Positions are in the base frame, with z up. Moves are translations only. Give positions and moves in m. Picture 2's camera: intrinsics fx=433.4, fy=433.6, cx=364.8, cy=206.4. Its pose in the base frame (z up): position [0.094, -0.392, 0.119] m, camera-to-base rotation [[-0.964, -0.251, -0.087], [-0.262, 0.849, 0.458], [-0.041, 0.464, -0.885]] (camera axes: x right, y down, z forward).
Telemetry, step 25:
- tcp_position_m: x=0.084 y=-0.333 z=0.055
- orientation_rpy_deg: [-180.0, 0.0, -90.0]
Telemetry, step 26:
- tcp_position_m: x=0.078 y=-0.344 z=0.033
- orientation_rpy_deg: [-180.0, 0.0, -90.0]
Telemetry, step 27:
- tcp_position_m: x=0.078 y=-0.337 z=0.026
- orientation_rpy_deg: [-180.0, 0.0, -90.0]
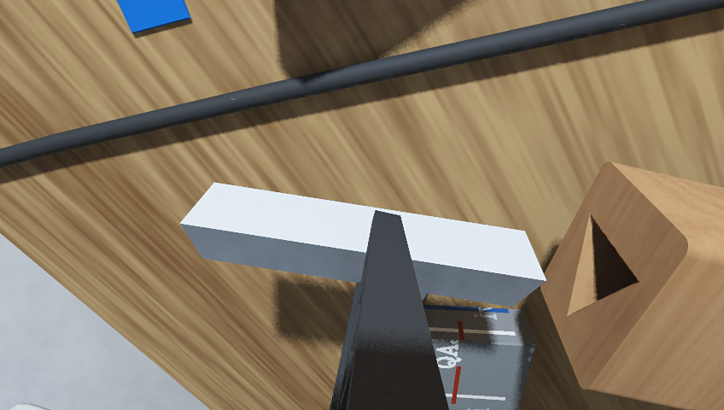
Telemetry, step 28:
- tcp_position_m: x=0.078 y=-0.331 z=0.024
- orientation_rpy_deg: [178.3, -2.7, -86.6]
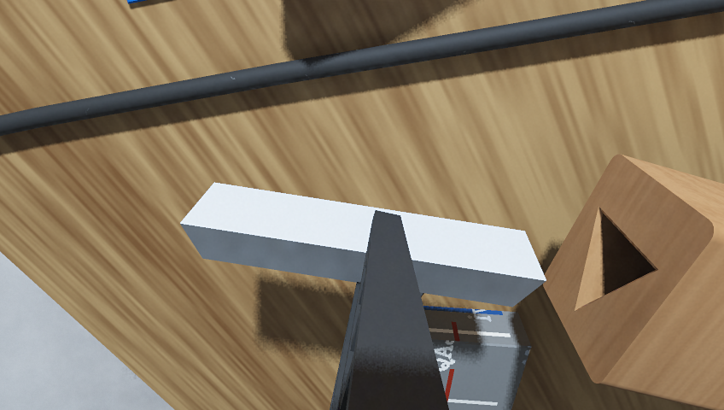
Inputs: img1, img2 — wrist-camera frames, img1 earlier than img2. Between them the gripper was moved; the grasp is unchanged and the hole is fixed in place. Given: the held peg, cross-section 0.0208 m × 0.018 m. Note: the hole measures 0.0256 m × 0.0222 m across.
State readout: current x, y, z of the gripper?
x=0.078 y=-0.331 z=0.024
